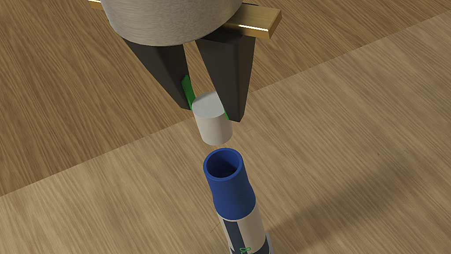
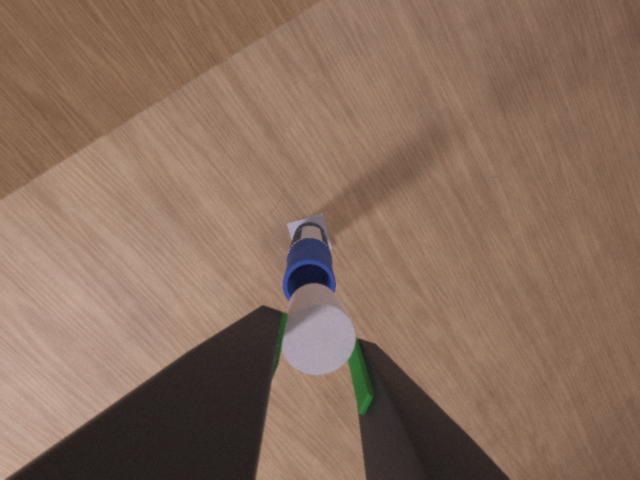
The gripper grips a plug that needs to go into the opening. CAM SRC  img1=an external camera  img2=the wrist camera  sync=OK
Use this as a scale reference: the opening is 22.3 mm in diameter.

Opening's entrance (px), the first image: (222, 163)
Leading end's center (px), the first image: (216, 133)
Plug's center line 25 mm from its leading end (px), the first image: (210, 105)
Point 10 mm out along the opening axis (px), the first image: (219, 154)
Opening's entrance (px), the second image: (309, 285)
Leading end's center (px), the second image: (313, 307)
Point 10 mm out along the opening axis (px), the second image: (309, 293)
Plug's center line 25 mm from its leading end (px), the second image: (318, 339)
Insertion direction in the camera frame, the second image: [-0.04, -0.18, 0.98]
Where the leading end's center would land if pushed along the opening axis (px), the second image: (312, 281)
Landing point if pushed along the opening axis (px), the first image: (225, 161)

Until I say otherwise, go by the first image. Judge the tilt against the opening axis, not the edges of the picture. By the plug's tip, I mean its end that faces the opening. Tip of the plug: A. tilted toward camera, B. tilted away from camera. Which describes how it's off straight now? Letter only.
A

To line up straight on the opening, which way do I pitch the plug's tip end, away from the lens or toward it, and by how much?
Away from the lens, 2.2°

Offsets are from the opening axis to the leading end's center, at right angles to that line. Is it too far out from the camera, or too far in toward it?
Too far out from the camera, 1 mm.

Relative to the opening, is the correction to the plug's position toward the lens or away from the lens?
Toward the lens

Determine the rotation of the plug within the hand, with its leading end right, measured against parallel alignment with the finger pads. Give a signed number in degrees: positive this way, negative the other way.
-1.4

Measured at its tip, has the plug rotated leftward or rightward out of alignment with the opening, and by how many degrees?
Leftward, 3.7°

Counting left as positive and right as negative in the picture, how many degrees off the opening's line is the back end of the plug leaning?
-3.7°

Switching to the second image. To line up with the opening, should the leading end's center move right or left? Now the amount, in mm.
Left, 2 mm

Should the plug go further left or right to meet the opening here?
left
